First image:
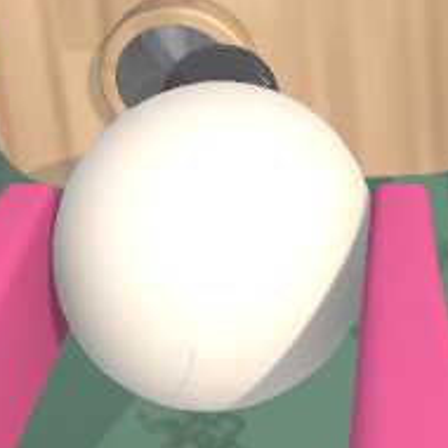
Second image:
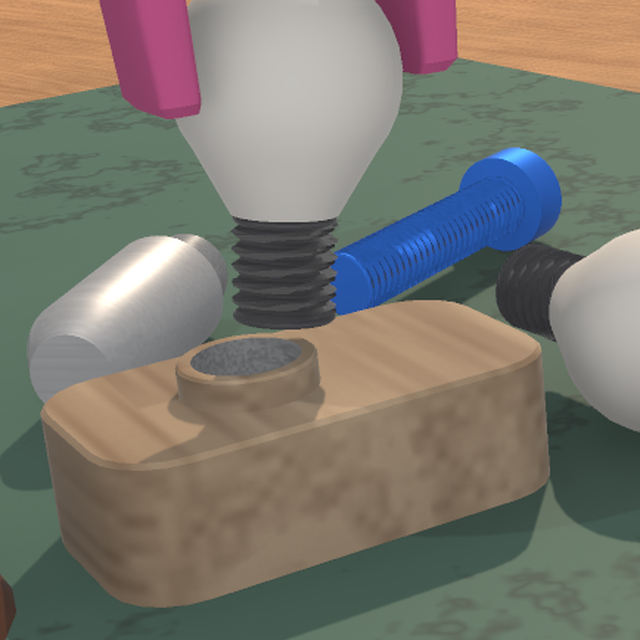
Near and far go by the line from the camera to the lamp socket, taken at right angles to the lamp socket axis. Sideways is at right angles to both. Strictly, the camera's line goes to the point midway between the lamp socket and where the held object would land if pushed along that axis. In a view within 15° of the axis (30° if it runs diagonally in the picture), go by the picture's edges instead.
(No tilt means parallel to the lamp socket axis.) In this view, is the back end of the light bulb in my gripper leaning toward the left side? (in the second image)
No
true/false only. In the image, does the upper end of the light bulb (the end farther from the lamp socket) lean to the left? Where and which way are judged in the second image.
false
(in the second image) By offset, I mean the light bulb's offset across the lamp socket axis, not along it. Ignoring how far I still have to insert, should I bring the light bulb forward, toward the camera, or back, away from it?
I should bring it forward.
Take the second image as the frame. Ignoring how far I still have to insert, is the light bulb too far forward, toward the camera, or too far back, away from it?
It's too far back.
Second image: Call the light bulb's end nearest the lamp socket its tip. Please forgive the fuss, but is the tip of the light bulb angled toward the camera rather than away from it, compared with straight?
Yes
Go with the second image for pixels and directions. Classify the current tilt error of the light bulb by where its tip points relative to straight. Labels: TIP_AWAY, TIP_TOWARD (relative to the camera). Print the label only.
TIP_TOWARD
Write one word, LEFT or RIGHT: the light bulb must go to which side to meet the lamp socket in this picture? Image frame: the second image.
LEFT
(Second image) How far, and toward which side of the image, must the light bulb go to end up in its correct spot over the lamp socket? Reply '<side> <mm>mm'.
left 5.5mm
